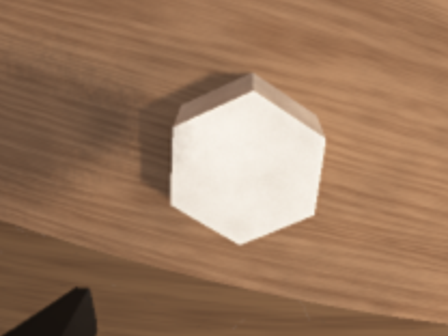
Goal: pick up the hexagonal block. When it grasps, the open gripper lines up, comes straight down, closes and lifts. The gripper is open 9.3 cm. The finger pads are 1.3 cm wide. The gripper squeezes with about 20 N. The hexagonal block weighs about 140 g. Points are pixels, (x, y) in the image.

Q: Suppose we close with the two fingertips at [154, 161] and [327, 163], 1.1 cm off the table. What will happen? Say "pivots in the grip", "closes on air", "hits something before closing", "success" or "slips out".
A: success
